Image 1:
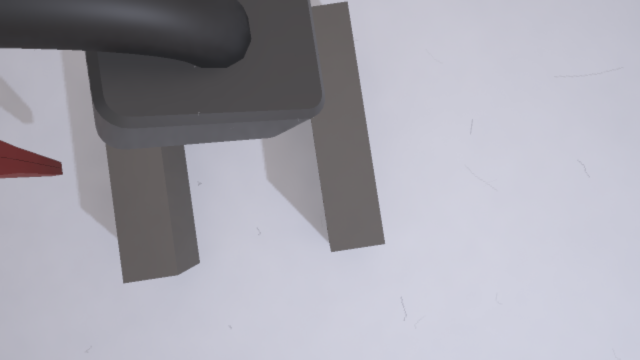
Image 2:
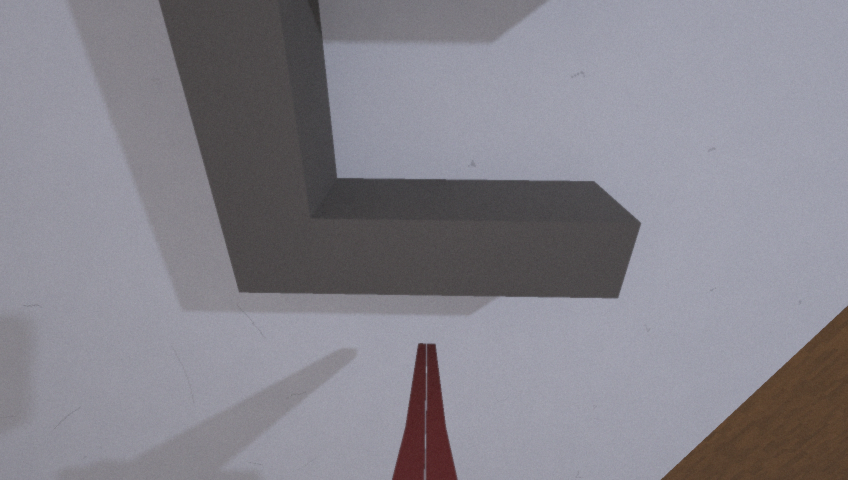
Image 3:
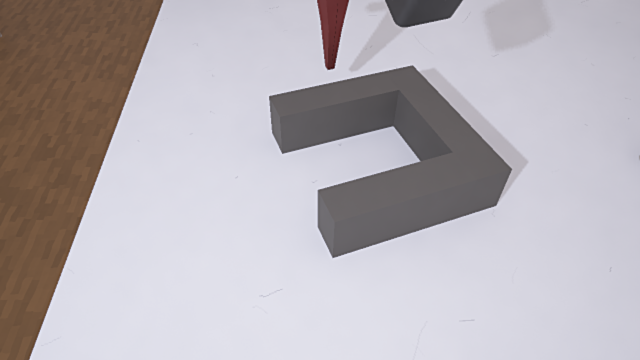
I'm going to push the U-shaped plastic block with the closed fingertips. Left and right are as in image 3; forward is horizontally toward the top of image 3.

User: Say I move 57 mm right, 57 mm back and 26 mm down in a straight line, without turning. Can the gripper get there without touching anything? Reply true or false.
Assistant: false
